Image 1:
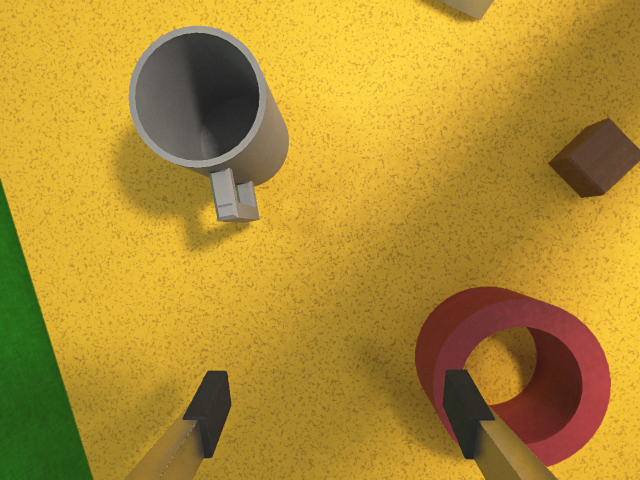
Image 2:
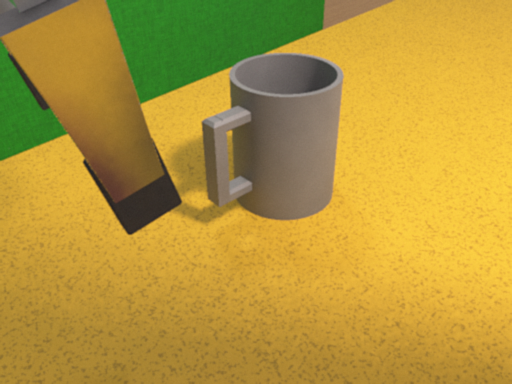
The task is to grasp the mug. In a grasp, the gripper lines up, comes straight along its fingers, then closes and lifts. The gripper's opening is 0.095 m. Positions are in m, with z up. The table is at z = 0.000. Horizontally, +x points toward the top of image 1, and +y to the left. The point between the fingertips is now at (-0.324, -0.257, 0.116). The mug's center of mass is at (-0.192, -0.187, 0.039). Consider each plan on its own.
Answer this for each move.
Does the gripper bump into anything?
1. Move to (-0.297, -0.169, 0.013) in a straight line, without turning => No
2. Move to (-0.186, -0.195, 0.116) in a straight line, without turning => No
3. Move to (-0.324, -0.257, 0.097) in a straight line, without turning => No
